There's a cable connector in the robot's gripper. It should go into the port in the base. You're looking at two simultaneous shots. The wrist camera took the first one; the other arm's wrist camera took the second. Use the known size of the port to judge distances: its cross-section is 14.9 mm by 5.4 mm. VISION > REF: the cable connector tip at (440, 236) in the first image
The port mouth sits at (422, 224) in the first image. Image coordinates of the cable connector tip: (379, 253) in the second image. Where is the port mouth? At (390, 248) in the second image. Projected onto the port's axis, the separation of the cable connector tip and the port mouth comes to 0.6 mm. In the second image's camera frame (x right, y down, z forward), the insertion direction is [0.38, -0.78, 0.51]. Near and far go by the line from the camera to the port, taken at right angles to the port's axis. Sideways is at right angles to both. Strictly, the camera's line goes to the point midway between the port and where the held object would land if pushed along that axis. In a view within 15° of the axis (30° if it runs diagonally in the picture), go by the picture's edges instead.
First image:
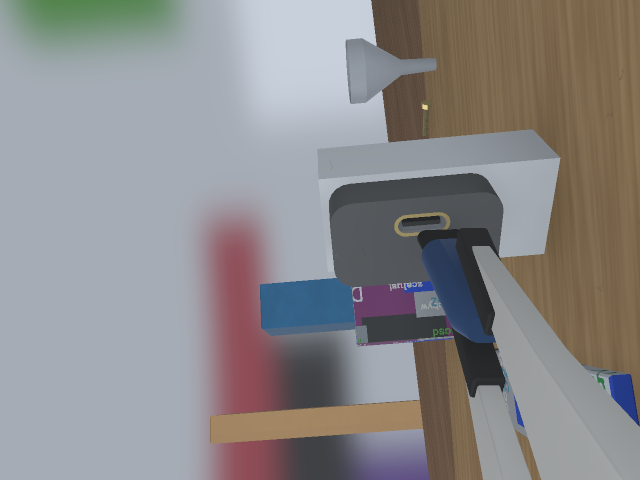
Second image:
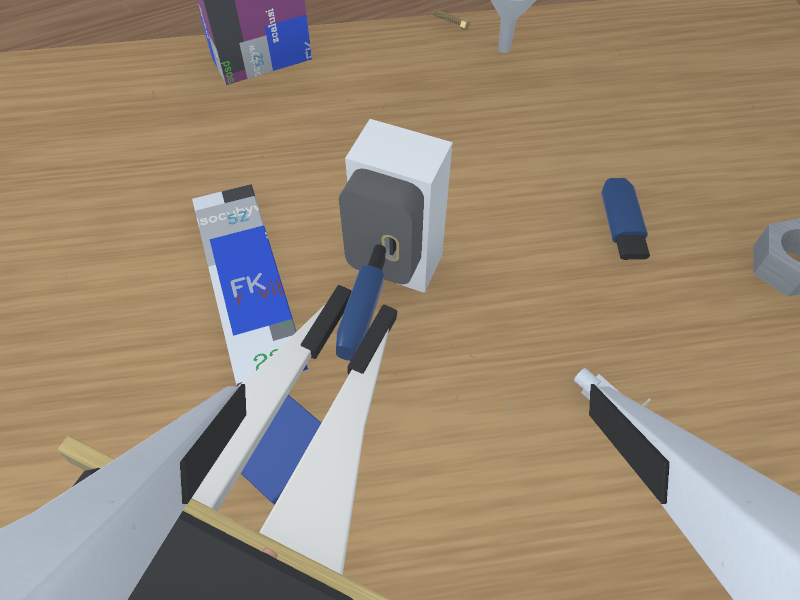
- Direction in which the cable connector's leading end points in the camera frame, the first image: [-0.04, -0.43, 0.90]
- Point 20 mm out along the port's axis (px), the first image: (435, 261)
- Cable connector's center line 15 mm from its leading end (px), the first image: (453, 259)
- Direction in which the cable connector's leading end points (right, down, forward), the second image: [0.26, -0.83, 0.50]
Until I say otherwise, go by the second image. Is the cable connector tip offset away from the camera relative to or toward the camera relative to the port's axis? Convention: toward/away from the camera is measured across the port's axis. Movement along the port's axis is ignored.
Away
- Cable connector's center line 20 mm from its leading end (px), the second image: (366, 292)
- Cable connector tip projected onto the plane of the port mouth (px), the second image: (380, 252)
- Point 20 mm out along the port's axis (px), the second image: (371, 284)
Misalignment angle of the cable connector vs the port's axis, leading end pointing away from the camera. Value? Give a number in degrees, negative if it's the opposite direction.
0
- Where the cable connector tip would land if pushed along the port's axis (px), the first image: (439, 235)
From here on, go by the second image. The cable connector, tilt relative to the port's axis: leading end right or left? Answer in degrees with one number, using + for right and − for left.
-7
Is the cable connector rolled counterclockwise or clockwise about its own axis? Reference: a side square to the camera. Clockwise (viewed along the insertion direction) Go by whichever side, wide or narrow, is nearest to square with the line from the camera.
Counterclockwise
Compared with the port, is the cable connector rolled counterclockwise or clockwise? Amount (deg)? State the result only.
5° clockwise
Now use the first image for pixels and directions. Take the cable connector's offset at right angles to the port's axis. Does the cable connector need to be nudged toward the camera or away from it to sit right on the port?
Toward it
